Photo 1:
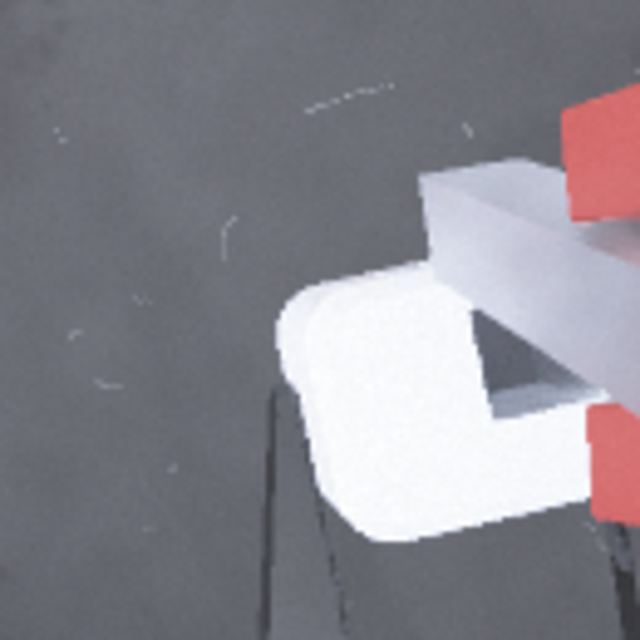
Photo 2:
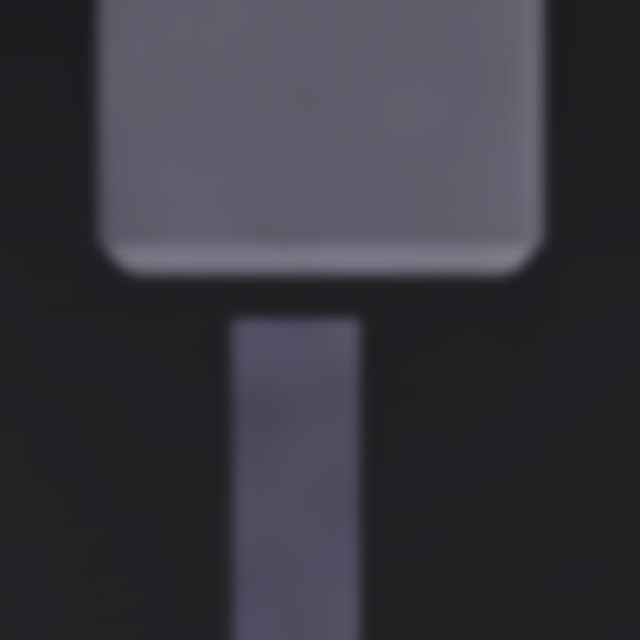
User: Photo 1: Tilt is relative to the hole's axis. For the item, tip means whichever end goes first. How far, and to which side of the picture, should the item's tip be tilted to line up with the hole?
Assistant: 2° to the right

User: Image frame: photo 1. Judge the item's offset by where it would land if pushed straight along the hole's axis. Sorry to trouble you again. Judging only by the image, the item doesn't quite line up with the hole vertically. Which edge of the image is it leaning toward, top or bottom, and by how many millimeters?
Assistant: Top, 13 mm

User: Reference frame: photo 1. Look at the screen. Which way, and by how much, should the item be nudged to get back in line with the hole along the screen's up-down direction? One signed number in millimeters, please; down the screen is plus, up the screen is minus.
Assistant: +13 mm

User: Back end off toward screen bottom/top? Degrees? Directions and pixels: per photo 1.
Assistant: Toward screen bottom, 7°

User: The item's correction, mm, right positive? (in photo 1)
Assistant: 7 mm
